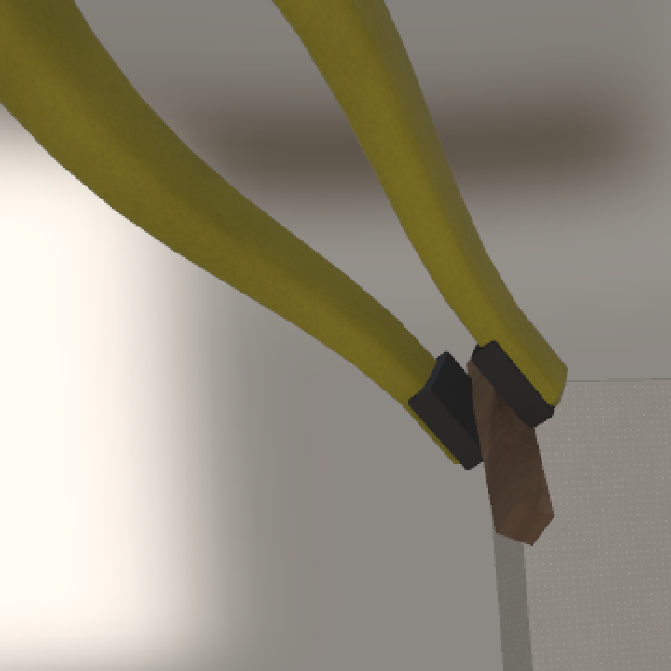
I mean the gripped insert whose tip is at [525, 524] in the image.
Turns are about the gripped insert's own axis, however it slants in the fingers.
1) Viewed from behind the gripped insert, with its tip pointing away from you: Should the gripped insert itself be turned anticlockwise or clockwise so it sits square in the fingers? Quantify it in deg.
19° anticlockwise

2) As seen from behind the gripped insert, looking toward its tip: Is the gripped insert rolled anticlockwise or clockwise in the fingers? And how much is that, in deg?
19° clockwise
